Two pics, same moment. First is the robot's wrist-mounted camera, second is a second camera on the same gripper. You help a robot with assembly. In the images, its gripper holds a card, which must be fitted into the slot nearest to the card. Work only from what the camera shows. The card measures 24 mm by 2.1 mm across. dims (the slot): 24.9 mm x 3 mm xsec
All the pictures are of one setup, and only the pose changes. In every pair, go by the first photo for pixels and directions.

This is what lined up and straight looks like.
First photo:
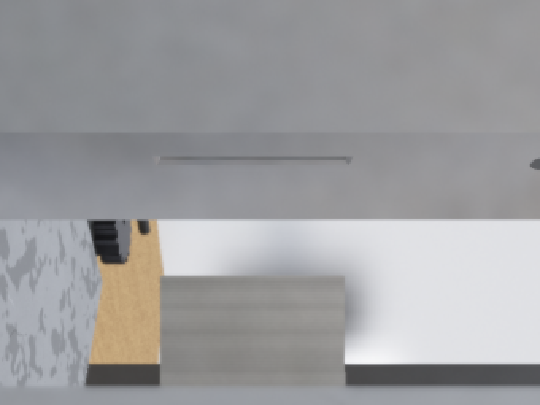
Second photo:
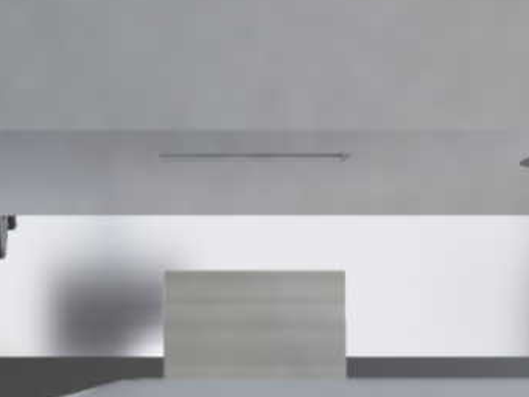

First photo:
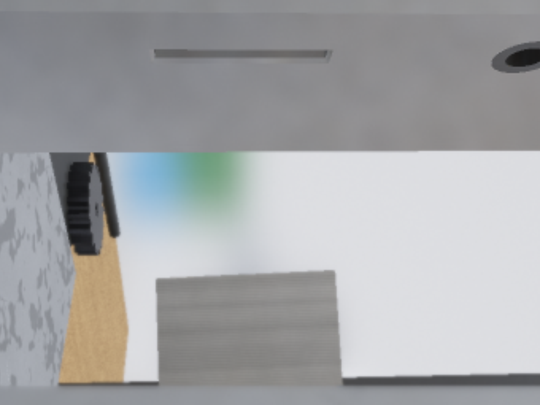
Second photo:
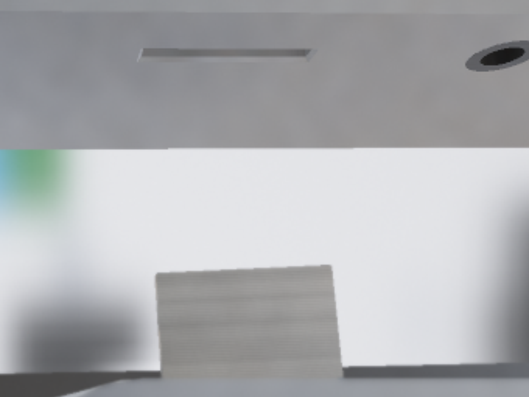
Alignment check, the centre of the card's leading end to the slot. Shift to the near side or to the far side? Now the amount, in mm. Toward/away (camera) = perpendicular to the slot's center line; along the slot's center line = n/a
Far side, 3.9 mm
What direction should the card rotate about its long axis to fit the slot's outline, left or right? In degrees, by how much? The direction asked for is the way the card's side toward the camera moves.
Right, 2.9°
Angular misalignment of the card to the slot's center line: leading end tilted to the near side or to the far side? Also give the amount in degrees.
Far side, 3.4°
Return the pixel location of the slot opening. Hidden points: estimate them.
(241, 56)
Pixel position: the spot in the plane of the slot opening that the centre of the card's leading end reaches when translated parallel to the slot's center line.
(240, 43)
